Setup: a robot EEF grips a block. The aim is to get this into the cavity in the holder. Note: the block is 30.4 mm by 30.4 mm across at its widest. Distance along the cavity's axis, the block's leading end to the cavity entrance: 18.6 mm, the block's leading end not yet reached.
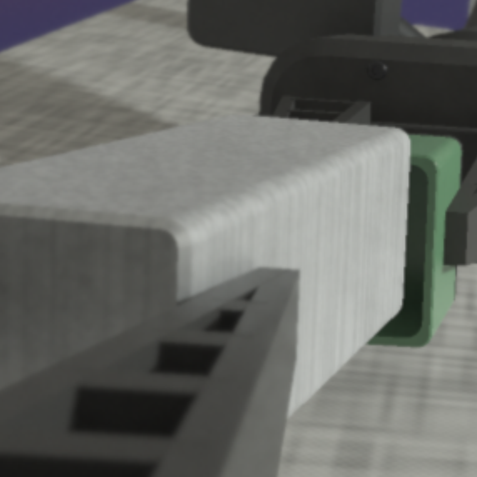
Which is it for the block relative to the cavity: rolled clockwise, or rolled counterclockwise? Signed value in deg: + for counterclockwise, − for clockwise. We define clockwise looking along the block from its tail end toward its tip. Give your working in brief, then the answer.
Across its tip, its midline runs from [309, 302] to [316, 126]
Matched to the cavity, that would run from [310, 302] to [315, 126]
So it's rolled about 1° clockwise
So: -1
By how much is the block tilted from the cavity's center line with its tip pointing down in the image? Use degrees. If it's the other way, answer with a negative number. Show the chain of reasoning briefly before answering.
Tip at [312, 215]
50 mm back along its center line: [177, 287]
If it were straight, that would be at [202, 291]
The difference has a component of 4.1 px up in the image
At about 8.22 px/mm, that's 4.1 / 8.22 = 0.5 mm
Its tail end leans asin(0.5 / 50) = 1° that way, so its tip points down in the image
So: 1
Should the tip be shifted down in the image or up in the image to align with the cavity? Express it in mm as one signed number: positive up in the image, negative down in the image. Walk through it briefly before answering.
Tip at [312, 215], cavity at [335, 247]
Gap along the axis ≈ 18.6 mm
Pushed straight in, it lands at [341, 196]
Its miss has a component of 51.6 px up in the image
Scale that way ≈ 5.65 px/mm
Offset = 51.6 / 5.65 = 9.1 mm
So: -9.1
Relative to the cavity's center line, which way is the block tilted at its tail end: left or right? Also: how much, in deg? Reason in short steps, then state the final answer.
Tip at [312, 215]
50 mm back along its center line: [177, 287]
If it were straight, that would be at [202, 291]
The difference has a component of 25.5 px left
At about 8.5 px/mm, that's 25.5 / 8.5 = 3.0 mm
Its tail end leans asin(3.0 / 50) = 3° that way, so its tip points right
So: 3 degrees left
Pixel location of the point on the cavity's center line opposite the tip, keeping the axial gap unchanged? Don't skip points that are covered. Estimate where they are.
[307, 271]
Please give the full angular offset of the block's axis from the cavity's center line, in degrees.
3
